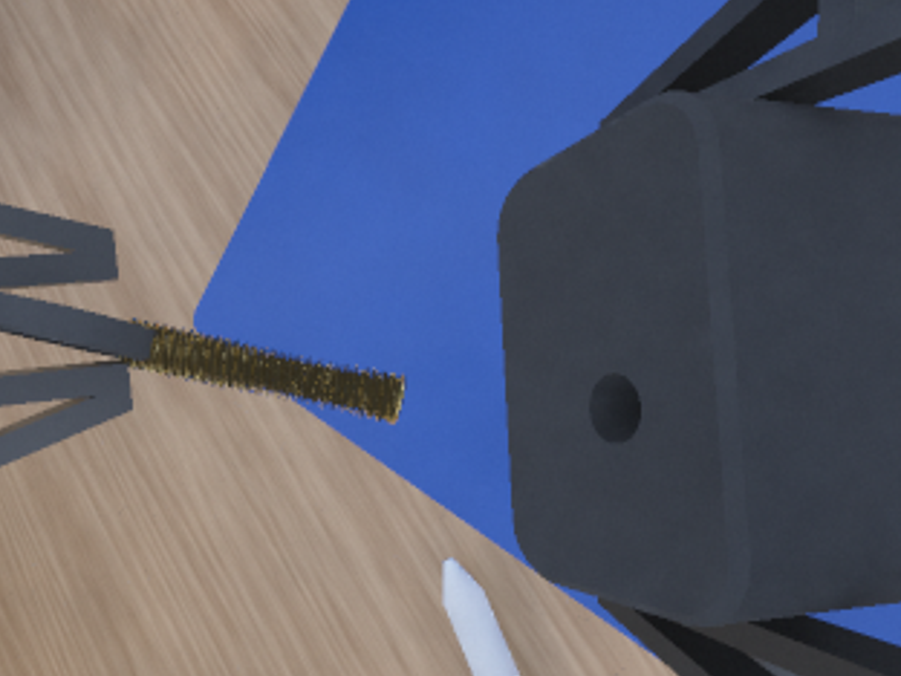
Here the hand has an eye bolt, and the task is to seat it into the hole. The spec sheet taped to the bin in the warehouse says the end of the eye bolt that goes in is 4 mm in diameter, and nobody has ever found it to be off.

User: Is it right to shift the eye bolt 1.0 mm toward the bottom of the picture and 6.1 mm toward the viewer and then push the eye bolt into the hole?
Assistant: No. Swing the eye bolt's tail end 13.6° toward the bottom of the picture and 18.1° toward the viewer, pivoting on its leading end. Then make that move, and push it straight in.
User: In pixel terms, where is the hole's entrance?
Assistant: (614, 408)
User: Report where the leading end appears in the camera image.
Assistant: (400, 399)
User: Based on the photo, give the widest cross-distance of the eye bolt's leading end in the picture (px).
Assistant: 52 px
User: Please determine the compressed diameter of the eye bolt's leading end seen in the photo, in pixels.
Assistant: 6 px
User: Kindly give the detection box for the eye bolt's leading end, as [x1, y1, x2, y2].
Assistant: [393, 374, 406, 425]
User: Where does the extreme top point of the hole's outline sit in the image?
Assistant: (612, 373)
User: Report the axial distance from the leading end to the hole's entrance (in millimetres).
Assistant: 13.6 mm
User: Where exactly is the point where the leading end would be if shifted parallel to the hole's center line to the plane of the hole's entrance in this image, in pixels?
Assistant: (557, 396)
